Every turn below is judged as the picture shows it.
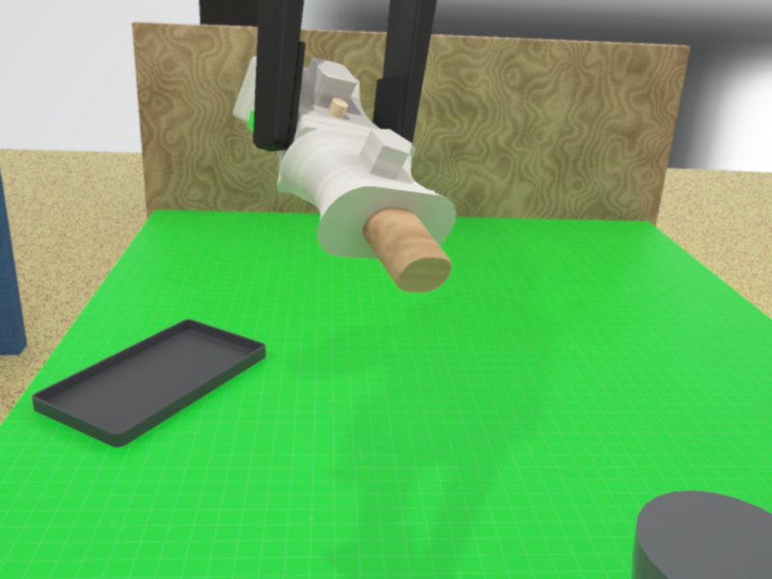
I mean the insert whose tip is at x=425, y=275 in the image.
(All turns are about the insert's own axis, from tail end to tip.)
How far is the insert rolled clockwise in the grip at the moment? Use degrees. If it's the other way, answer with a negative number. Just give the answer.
-3
